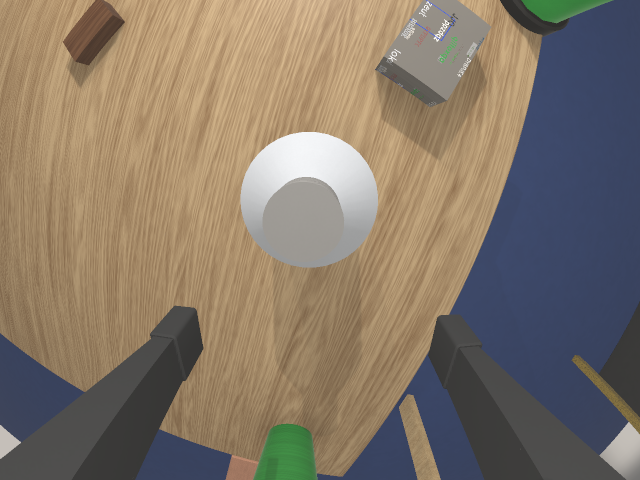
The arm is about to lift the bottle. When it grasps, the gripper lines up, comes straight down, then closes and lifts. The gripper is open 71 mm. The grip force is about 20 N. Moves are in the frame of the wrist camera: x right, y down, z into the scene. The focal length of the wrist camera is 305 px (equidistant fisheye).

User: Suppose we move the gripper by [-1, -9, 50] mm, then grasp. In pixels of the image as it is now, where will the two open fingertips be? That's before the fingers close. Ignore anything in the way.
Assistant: [237, 279] and [392, 284]

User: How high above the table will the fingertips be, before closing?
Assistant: 125 mm

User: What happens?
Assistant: The fingers miss it, and close on air.
